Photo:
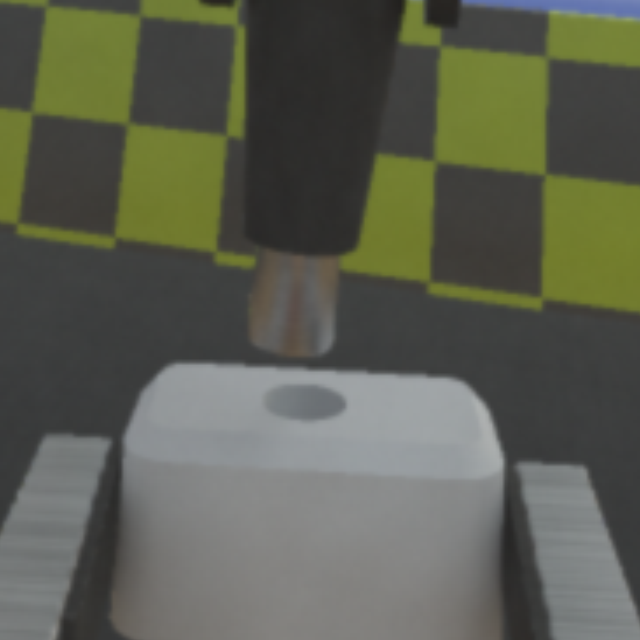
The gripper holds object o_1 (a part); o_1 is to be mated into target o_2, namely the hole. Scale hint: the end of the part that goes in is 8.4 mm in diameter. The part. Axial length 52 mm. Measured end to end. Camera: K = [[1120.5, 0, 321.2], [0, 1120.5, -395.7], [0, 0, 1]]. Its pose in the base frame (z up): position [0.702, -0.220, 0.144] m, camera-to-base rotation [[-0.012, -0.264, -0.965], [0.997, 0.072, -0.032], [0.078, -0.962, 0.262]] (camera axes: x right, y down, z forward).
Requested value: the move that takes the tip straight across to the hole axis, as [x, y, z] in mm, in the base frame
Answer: [-7.0, 1.6, 0.1]
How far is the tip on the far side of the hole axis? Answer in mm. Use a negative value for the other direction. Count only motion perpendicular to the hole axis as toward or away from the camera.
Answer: -7.0
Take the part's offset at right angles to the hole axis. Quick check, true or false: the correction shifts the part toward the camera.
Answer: False
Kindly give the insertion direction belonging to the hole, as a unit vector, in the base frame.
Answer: [0.00, 0.03, -1.00]
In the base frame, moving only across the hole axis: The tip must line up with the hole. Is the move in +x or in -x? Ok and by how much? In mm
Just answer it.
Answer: -x, 7.0 mm
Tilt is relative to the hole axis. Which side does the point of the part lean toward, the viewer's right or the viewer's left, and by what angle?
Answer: The viewer's left, 4°
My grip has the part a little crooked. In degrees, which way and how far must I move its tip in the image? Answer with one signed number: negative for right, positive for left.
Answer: -4°
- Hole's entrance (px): (303, 401)
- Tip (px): (289, 339)
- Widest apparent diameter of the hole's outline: 85 px
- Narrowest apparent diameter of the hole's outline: 36 px
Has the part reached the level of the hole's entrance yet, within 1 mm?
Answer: No
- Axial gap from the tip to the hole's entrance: 7.8 mm
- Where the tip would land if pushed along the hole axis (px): (284, 432)
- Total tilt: 4°
